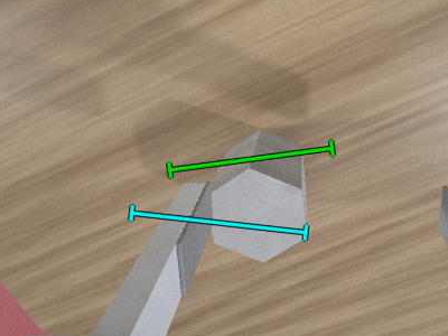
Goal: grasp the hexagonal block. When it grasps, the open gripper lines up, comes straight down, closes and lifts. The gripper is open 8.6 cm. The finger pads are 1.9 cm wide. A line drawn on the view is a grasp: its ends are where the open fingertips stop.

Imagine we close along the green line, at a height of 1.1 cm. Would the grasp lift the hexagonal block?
Yes
